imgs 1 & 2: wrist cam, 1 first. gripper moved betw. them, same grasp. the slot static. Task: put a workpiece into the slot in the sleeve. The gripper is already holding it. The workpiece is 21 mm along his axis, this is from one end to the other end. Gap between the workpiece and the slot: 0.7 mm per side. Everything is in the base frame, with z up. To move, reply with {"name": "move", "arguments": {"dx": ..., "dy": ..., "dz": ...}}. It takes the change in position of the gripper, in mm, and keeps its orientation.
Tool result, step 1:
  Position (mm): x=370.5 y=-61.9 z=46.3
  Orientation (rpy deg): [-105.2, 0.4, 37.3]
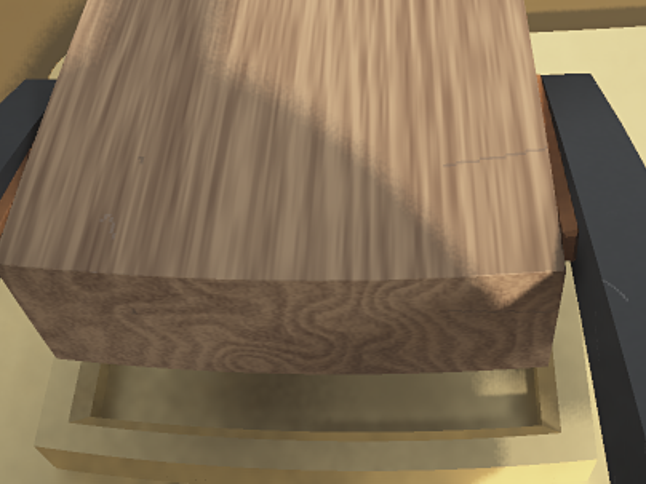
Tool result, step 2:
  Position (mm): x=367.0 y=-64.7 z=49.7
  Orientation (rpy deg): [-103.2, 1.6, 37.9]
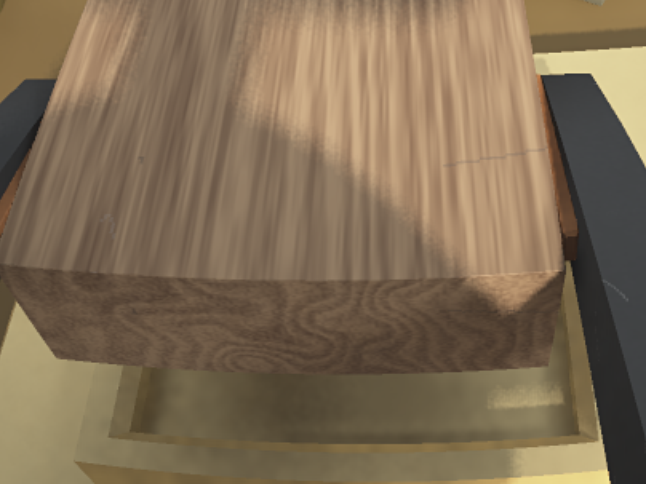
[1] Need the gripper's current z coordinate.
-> 49.7
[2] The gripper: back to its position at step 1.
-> {"name": "move", "arguments": {"dx": 3.5, "dy": 2.8, "dz": -3.4}}
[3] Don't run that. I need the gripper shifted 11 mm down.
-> {"name": "move", "arguments": {"dx": 0.0, "dy": 0.0, "dz": -11.0}}
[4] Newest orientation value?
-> [-103.2, 1.6, 37.9]
